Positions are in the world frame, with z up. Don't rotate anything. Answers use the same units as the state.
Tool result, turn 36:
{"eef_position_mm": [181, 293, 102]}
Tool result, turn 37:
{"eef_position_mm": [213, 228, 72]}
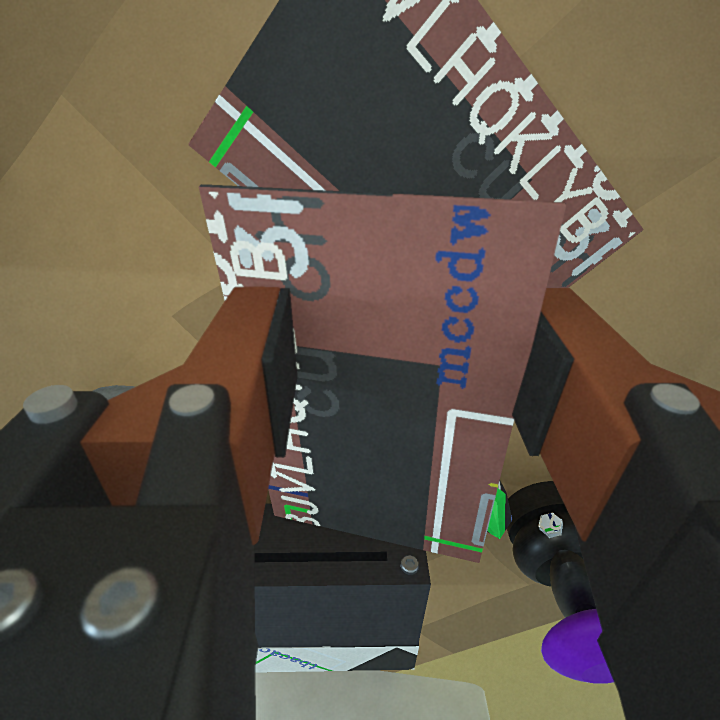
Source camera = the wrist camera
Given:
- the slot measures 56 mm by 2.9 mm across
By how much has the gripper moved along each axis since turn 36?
[32, -65, -30]
